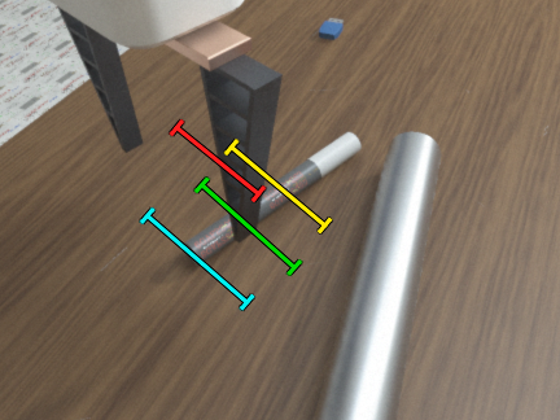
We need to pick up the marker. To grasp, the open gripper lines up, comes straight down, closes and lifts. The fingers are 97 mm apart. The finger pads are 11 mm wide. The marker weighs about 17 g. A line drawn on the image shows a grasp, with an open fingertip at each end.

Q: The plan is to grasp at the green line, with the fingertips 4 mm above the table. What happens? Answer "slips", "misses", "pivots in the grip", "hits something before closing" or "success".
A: success
